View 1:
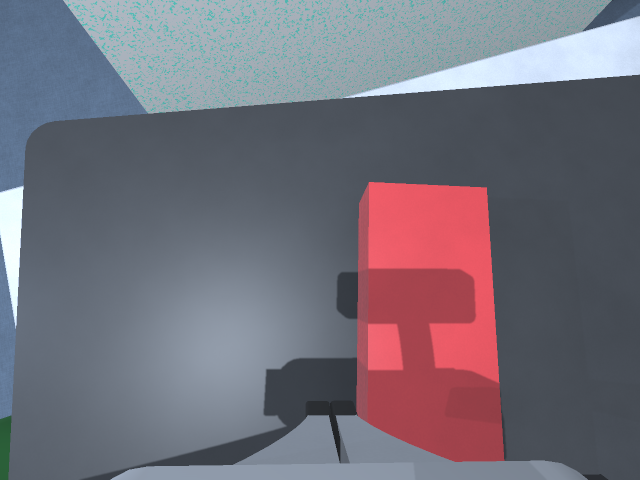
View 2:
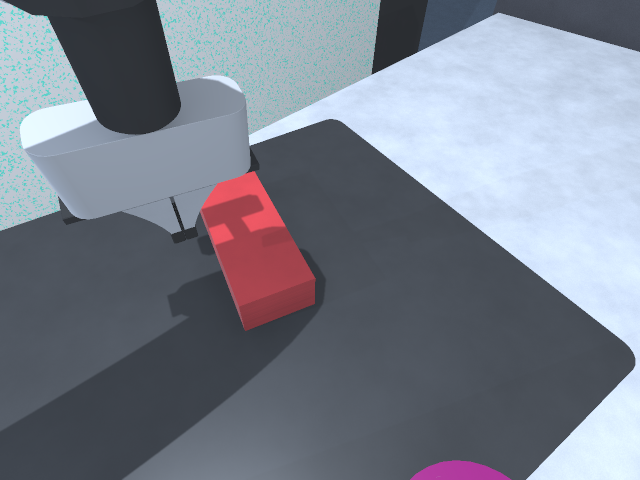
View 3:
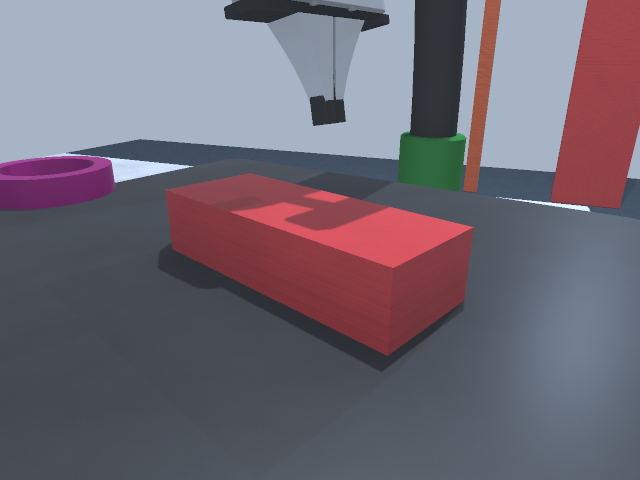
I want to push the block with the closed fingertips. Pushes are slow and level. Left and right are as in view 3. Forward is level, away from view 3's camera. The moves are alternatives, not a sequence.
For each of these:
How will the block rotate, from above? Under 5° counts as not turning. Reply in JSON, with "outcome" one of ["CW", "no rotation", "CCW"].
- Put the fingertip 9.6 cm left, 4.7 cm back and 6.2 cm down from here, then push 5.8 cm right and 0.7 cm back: {"outcome": "CW"}
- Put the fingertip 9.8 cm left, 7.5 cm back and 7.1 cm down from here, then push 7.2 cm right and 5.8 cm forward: {"outcome": "CW"}
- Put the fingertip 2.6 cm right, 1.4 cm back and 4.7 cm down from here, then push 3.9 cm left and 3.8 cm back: {"outcome": "no rotation"}
